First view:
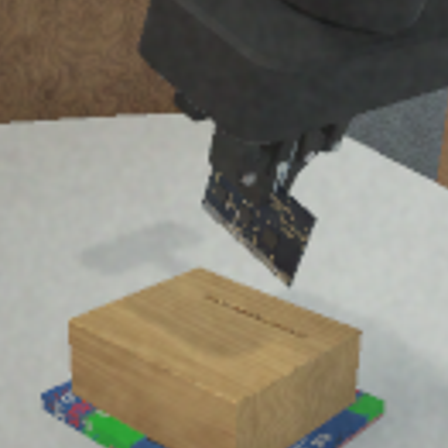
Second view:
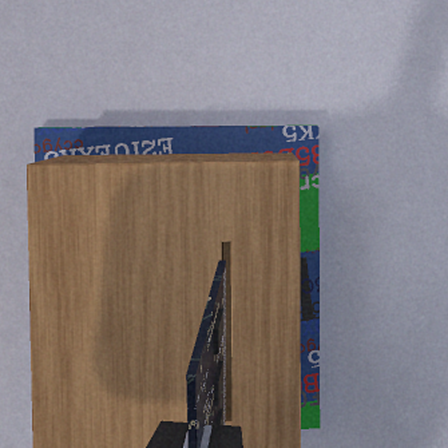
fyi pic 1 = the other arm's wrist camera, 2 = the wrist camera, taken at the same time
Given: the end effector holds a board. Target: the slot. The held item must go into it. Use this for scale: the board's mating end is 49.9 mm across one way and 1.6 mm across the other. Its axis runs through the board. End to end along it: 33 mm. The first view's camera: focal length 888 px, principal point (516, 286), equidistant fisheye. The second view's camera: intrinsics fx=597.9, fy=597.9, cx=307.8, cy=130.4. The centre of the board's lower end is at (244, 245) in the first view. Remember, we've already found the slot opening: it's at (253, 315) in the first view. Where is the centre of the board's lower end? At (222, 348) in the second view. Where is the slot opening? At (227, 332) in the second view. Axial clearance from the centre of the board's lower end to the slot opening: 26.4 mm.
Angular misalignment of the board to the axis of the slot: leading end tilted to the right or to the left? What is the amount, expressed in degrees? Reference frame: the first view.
Left, 11.7 degrees
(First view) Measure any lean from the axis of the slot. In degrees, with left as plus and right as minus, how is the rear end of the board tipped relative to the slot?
-11.7°
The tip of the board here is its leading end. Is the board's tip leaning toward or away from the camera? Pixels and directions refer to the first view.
It's leaning away from the camera.
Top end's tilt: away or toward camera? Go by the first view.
toward
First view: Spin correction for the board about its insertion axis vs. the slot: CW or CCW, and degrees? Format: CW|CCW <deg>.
CCW 2.9
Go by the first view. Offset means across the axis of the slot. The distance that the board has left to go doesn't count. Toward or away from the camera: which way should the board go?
Toward the camera
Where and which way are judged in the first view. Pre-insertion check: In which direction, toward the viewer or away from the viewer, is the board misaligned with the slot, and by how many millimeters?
Away from the viewer, 4 mm
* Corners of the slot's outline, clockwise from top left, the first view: (202, 296), (206, 294), (307, 336), (303, 338)
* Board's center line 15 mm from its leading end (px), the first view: (254, 215)
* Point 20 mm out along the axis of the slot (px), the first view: (255, 266)
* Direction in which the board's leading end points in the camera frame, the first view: [-0.43, 0.71, 0.56]
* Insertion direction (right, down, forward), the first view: [-0.16, 0.91, 0.37]
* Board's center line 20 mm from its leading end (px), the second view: (206, 420)
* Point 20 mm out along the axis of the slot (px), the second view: (223, 363)
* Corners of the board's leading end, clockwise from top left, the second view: (219, 261), (226, 261), (225, 424), (219, 423)
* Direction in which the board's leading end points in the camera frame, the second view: [0.03, -0.39, 0.92]
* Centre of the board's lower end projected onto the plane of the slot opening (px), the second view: (227, 310)
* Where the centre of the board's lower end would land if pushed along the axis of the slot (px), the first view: (241, 310)
